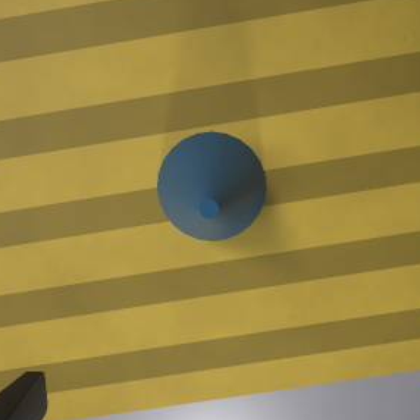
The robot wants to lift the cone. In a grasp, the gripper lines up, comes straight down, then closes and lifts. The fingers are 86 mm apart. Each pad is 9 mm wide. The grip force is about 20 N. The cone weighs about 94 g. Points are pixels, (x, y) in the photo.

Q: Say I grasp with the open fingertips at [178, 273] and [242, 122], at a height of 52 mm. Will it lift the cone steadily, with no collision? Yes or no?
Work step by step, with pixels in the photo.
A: Way in: clear.
The fingers overlap it by 21 mm from their tips.
Width at the pads: 26 mm
Once gripped, the pads press on it about 20° from head-on.
Weight: about 94 g
Center of mass: [211, 193], 1 mm horizontally from the middle of where it's gripped
The pads can hold that.
Answer: Yes
